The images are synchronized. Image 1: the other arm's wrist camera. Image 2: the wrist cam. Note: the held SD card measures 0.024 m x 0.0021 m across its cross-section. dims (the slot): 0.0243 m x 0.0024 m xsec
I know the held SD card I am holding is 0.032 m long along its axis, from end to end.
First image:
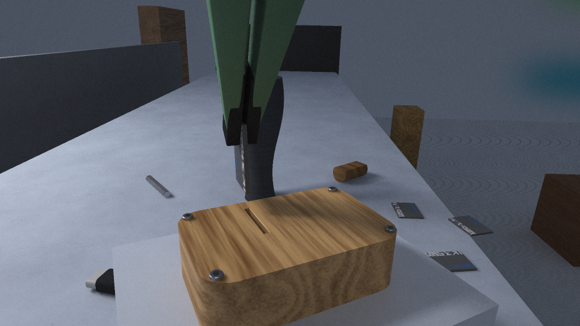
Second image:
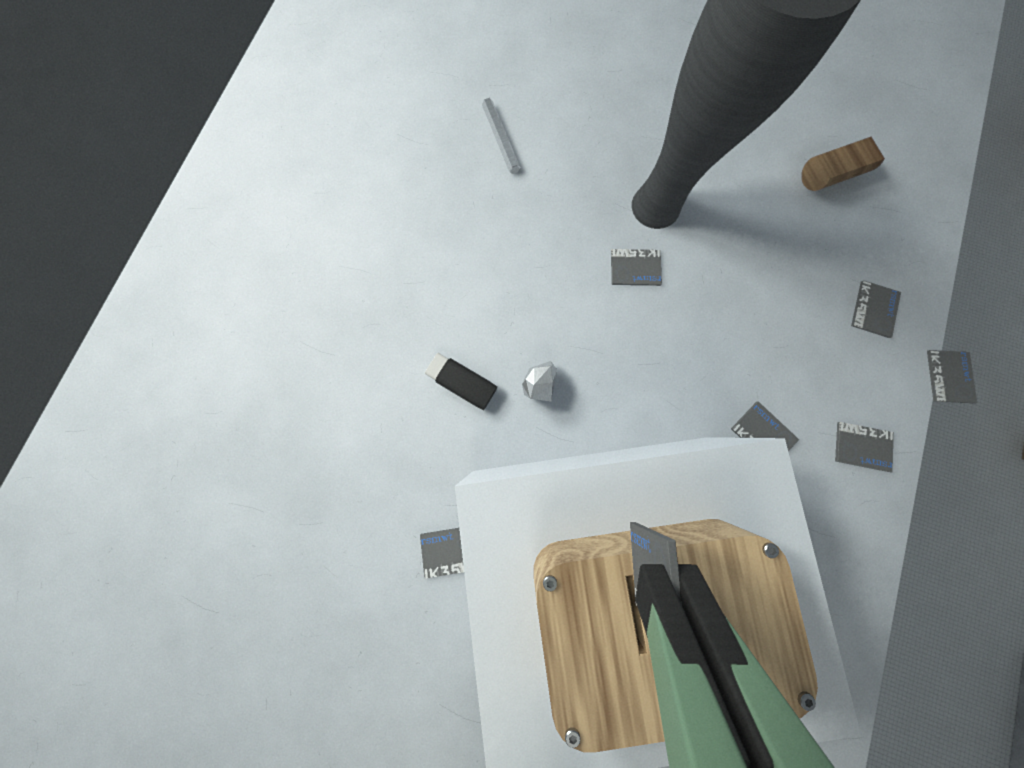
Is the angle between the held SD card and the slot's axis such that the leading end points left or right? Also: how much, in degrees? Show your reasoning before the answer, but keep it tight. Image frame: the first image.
Leading end at (242, 186)
20 mm back along its center line: (240, 146)
If it were straight, that would be at (241, 147)
The difference has a component of 1.4 px left
At about 2.15 px/mm, that's 1.4 / 2.15 = 0.7 mm
Its rear end leans asin(0.7 / 20) = 2° that way, so its leading end points right
=> Right, 2°
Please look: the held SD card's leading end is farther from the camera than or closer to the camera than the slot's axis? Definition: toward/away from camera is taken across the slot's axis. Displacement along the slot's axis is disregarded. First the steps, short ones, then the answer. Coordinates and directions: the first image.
The first image: leading end at (242, 186), slot at (256, 219)
The second image: leading end at (635, 562), slot at (636, 614)
Let g be the gap along the axis, d the offset away from the first image's camera, and s the offset to the right in the first image
s ≈ -6.0 mm
In the first image it looks 16.2 mm out along the axis: 0.88 g + 0.48 d + 0.01 s = 16.2
In the second image it looks -11.0 mm out along the axis: 0.47 g - 0.61 d + 0.63 s = -11.0
Solving: g = 8.5 mm, d = 18.4 mm
=> Farther
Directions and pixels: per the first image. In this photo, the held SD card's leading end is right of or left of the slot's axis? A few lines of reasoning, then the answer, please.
Leading end at (242, 186), slot at (256, 219)
Gap along the axis ≈ 8.5 mm
Pushed straight in, it lands at (243, 202)
Its miss has a component of 12.8 px left
Scale that way ≈ 2.14 px/mm
Offset = 12.8 / 2.14 = 6.0 mm
=> Left
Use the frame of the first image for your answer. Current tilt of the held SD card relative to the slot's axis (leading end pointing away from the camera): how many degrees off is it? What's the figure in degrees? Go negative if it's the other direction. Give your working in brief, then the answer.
If it were straight, the held SD card would be seen about 67° from end-on
It's seen about 72° from end-on
Its rear end leans 72 - 67 = 5° farther from the camera, so its leading end points closer to the camera
=> -5
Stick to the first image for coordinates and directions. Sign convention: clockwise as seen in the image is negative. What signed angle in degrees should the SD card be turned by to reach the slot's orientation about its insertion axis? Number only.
8
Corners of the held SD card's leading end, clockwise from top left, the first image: (236, 179), (240, 179), (250, 193), (245, 194)
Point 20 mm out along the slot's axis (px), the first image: (255, 178)
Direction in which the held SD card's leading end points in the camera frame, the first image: [0.02, 0.97, 0.26]
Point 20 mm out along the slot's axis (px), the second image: (659, 649)
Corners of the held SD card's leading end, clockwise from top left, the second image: (629, 522), (636, 522), (642, 604), (635, 603)
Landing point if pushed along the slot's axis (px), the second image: (627, 553)
